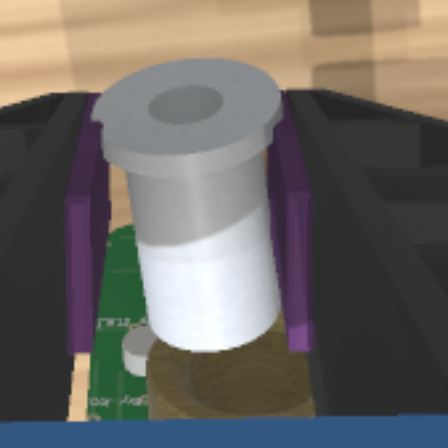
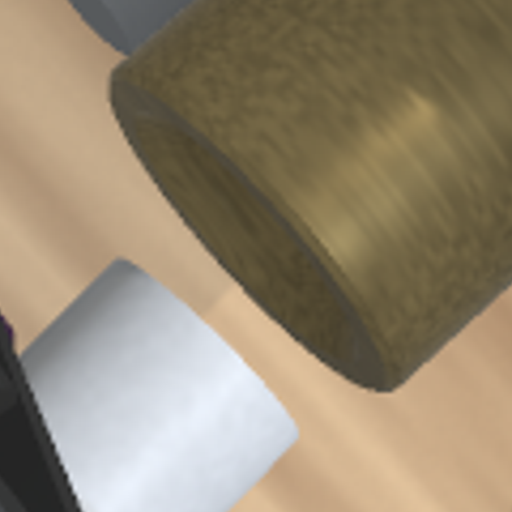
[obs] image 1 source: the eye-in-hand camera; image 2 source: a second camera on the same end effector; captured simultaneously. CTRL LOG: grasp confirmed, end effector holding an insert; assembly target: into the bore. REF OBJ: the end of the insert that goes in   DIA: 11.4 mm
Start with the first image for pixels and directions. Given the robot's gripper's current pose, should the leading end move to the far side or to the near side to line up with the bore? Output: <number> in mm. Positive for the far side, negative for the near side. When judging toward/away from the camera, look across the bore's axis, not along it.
-1.7
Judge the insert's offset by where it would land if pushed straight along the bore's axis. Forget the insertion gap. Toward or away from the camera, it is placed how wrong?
Too far away from the camera
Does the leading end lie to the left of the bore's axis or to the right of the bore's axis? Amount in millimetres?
3.1 mm left
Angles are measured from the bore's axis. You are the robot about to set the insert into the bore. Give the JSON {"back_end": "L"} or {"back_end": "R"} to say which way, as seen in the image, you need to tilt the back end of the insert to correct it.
{"back_end": "R"}
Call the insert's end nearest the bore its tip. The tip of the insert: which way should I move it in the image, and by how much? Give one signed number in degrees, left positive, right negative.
4°
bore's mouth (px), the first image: (253, 358)
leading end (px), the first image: (214, 309)
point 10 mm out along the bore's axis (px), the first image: (249, 261)
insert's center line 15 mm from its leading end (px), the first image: (193, 159)
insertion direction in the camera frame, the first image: [0.05, 0.91, 0.41]
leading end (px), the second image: (206, 348)
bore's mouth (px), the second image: (244, 237)
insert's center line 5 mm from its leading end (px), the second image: (127, 428)
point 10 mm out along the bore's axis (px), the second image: (72, 389)
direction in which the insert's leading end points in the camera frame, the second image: [0.70, -0.70, 0.16]
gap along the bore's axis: 4.1 mm
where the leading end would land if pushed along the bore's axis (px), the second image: (274, 287)
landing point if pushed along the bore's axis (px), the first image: (216, 348)
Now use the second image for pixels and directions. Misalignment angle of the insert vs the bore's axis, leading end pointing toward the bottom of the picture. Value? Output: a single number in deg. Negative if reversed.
-4
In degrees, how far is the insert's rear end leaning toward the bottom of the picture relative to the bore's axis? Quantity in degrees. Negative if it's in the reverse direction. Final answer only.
4
